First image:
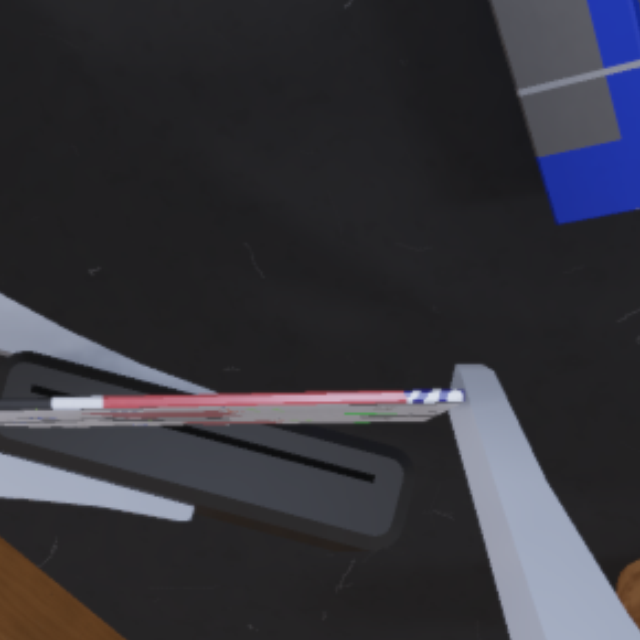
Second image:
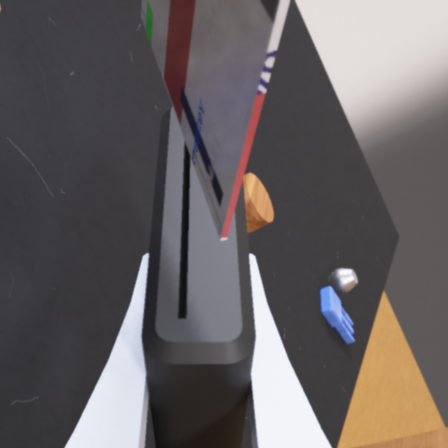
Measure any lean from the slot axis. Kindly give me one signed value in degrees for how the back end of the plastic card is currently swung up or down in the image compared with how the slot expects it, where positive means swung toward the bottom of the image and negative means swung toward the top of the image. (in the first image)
+5.1°

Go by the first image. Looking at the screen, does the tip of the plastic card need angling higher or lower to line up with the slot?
Lower

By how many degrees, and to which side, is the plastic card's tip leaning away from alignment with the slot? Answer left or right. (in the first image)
8.4 degrees, right

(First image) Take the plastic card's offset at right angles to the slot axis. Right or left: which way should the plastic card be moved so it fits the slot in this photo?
left

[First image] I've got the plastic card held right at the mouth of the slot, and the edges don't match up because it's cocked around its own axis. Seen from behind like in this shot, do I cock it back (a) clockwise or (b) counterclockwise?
a
